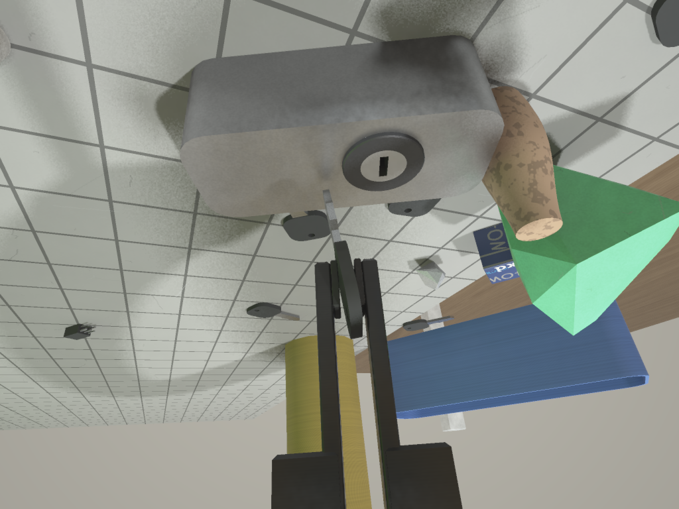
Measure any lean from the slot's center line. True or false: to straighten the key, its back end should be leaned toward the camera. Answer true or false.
false

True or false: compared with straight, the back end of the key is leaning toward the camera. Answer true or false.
true

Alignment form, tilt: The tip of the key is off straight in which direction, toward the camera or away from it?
The tip is off straight by 5.9° away from the camera.

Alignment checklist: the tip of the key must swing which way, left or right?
right

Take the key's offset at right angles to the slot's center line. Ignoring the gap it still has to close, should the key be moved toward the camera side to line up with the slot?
Yes

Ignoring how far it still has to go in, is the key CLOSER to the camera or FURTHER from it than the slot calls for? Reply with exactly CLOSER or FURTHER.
FURTHER

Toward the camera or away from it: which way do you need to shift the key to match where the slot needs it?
Toward

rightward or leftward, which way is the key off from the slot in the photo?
leftward
